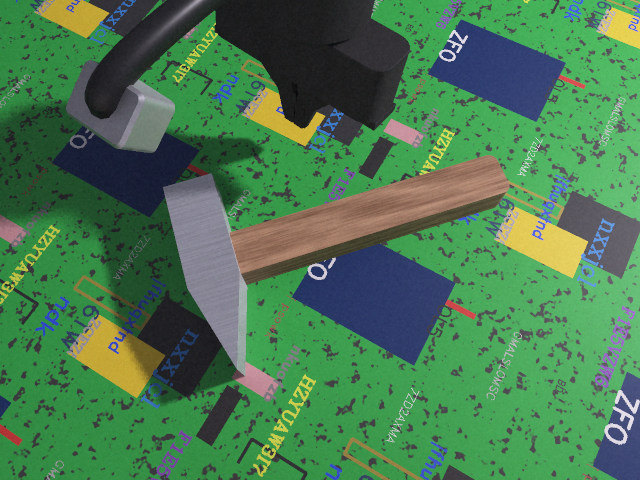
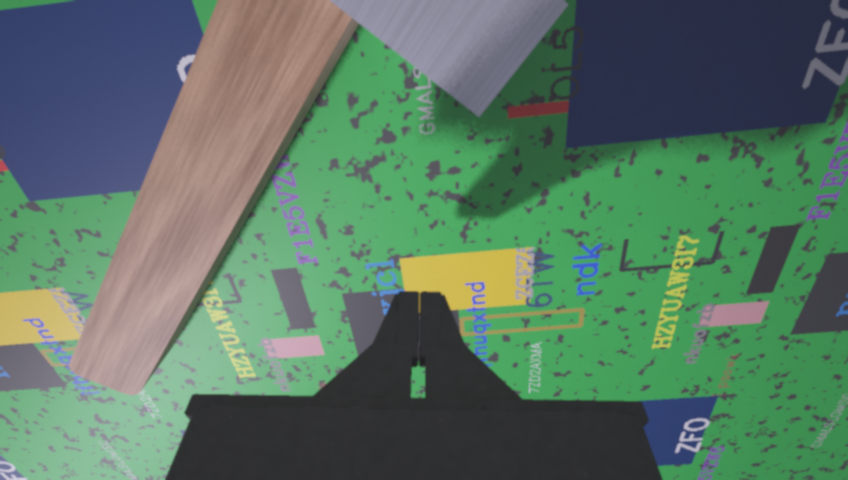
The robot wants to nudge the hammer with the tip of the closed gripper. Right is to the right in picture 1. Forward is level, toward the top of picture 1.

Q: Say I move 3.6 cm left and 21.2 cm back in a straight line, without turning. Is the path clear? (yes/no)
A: no
